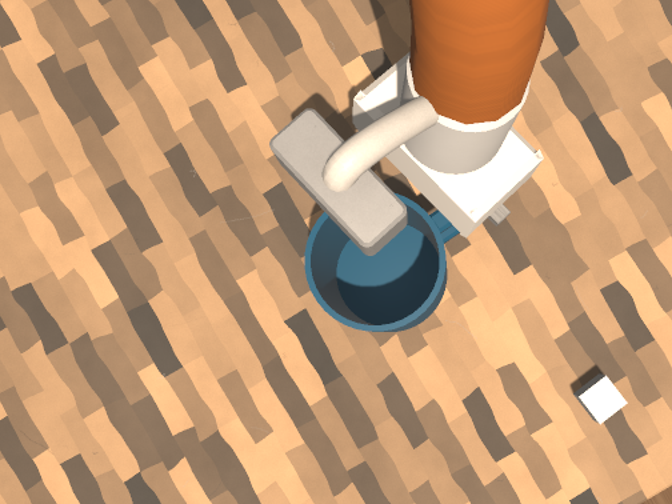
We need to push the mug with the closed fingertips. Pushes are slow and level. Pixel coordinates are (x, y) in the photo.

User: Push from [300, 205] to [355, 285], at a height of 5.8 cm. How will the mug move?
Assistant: It slides, and turns counterclockwise by about 25° (seen from above).

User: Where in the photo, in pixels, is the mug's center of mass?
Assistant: [392, 264]
